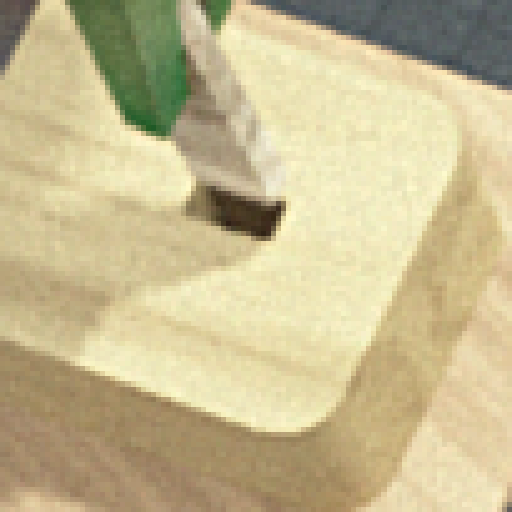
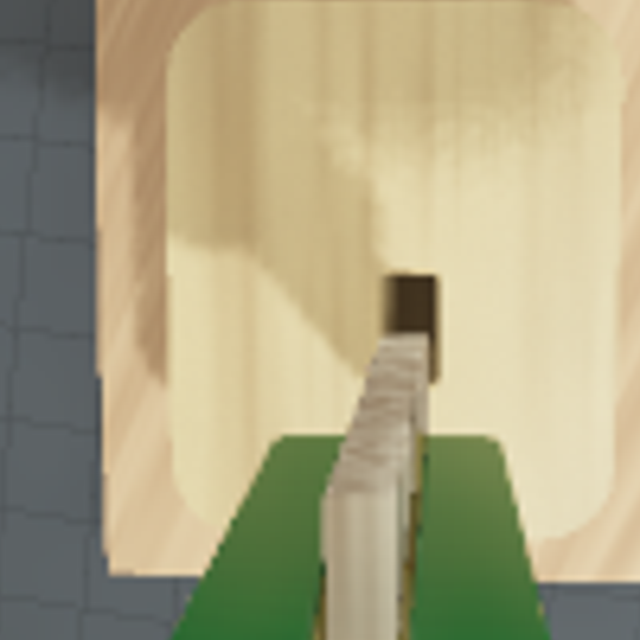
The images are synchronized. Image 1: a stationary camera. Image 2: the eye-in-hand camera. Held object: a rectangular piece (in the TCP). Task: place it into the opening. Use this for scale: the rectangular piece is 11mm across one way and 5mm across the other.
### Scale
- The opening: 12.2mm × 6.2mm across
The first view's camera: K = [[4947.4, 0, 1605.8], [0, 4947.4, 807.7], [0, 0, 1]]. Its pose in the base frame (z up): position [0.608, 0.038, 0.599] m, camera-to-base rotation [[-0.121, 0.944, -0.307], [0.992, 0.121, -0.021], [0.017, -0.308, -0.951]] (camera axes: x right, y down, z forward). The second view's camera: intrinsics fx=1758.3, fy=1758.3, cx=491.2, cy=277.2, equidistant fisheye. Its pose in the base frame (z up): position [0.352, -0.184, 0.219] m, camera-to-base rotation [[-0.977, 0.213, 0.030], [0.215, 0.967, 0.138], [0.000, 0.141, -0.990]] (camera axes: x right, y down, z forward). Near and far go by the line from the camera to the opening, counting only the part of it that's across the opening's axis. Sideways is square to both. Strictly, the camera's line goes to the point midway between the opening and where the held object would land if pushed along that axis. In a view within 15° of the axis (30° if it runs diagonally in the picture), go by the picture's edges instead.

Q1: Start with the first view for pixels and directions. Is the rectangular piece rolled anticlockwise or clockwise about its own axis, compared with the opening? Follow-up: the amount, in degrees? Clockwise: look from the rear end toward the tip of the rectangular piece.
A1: 0.7° anticlockwise
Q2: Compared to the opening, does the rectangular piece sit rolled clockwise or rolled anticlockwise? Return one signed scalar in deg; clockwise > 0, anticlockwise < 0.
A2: -0.7
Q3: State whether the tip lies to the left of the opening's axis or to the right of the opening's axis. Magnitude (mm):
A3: 3 mm right
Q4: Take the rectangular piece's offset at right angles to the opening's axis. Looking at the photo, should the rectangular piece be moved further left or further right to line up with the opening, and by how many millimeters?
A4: Further left, 3 mm
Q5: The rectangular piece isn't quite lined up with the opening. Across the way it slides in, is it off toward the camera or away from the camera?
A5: toward
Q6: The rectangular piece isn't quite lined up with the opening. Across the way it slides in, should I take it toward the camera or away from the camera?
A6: away
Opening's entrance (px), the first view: (233, 205)
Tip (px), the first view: (241, 175)
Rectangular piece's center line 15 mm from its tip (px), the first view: (210, 121)
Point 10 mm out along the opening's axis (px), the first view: (213, 170)
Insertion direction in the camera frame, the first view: [-0.02, 0.31, 0.95]
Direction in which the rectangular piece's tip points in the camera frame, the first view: [-0.02, 0.31, 0.95]
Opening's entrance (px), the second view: (408, 330)
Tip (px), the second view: (405, 388)
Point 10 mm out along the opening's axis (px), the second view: (404, 346)
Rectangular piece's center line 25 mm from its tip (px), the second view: (391, 445)
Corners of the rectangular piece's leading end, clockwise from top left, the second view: (380, 335), (428, 335), (429, 440), (381, 440)
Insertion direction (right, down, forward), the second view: [0.00, -0.14, 0.99]
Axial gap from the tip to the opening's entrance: 11 mm
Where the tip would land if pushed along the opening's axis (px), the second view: (410, 366)
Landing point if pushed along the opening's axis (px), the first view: (264, 214)
